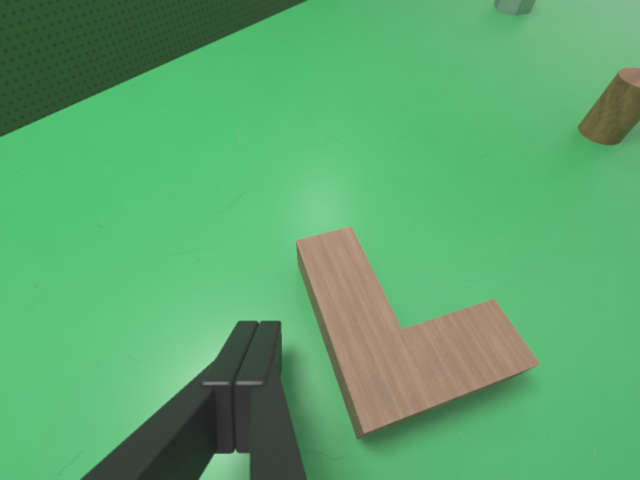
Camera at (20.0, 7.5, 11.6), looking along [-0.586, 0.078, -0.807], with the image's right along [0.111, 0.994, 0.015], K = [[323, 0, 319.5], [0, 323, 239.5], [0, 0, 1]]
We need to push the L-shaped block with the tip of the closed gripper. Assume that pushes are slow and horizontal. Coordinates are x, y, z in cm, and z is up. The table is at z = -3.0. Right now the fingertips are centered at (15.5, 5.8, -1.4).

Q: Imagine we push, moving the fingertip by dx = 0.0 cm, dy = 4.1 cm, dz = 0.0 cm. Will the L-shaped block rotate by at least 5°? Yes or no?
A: No

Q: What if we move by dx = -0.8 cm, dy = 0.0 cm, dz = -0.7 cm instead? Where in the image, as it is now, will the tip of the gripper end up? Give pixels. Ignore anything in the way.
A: (262, 331)

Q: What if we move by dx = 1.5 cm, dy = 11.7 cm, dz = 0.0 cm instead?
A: (551, 350)

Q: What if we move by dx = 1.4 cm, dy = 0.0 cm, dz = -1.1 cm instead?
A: (263, 389)
